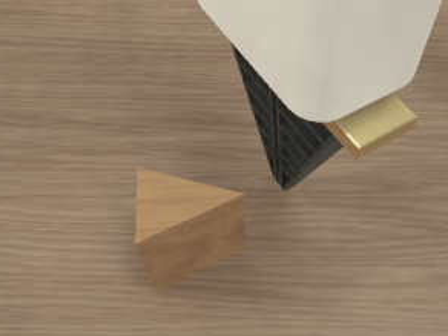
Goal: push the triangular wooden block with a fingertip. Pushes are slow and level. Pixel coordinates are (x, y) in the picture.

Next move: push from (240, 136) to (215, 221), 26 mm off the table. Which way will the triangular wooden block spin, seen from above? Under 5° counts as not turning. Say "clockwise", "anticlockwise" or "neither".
clockwise
